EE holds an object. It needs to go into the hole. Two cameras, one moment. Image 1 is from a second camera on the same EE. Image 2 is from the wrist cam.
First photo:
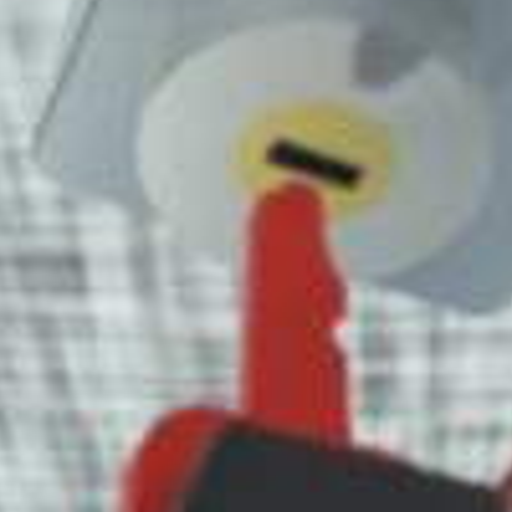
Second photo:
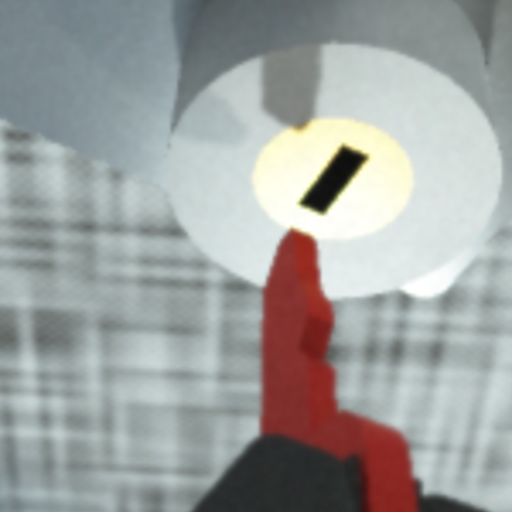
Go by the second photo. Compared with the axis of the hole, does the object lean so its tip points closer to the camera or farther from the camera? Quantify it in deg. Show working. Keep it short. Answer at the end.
If it were straight, the object would be seen about 44° from end-on
It's seen about 44° from end-on
Its tail end leans 44 - 44 = 0°
Answer: 0 degrees
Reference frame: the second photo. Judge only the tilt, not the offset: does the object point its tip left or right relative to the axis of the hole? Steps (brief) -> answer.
Tip at (296, 239)
10 mm back along its center line: (298, 331)
If it were straight, that would be at (294, 331)
The difference has a component of 4.0 px right
At about 13.22 px/mm, that's 4.0 / 13.22 = 0.3 mm
Its tail end leans asin(0.3 / 10) = 2° that way, so its tip points left
Answer: left
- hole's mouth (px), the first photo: (315, 164)
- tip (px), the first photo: (299, 192)
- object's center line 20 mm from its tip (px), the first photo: (296, 403)
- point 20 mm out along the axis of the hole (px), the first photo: (312, 353)
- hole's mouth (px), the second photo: (333, 180)
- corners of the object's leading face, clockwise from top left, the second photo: (291, 225), (315, 235), (302, 252), (278, 242)
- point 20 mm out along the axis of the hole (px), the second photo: (333, 362)
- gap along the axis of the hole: 6.4 mm
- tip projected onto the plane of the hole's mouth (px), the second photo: (298, 187)
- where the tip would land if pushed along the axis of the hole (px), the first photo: (301, 137)
